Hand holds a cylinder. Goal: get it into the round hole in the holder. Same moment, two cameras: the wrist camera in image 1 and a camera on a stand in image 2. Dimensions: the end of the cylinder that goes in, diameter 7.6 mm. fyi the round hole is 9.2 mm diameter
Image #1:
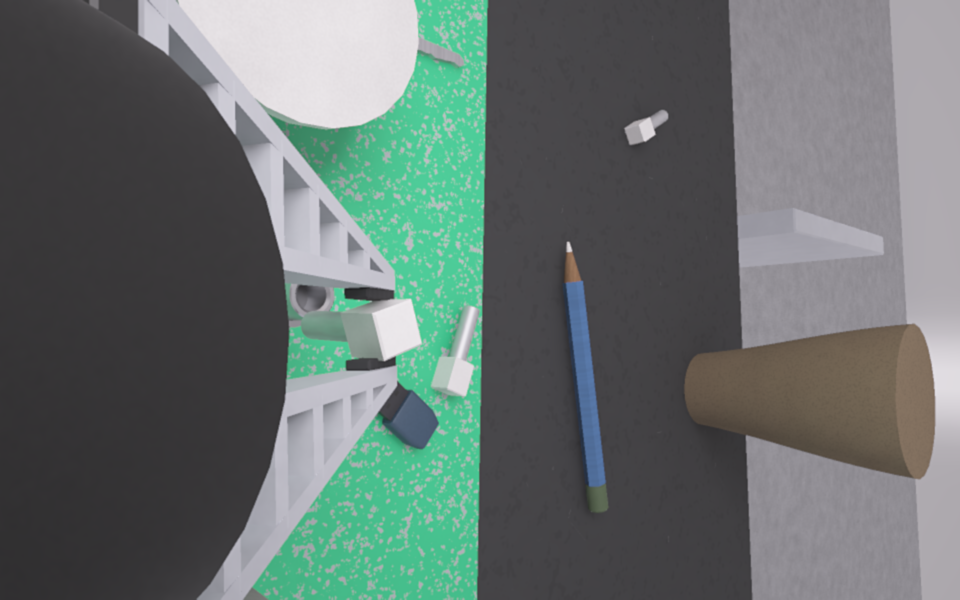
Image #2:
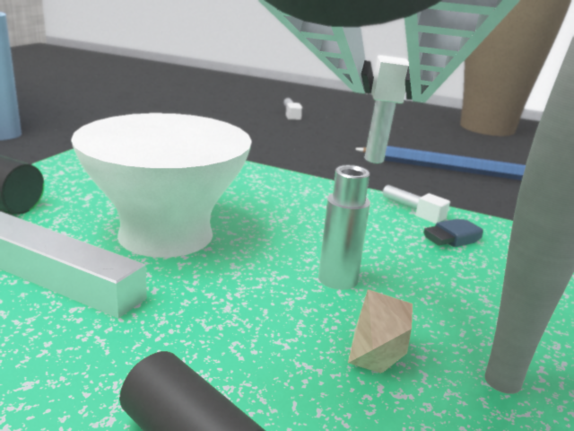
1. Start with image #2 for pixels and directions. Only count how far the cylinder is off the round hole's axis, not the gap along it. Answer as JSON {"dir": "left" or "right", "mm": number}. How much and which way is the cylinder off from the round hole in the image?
{"dir": "right", "mm": 8}

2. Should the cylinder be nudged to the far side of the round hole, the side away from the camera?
Yes

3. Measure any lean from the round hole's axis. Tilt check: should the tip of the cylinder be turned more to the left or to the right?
right
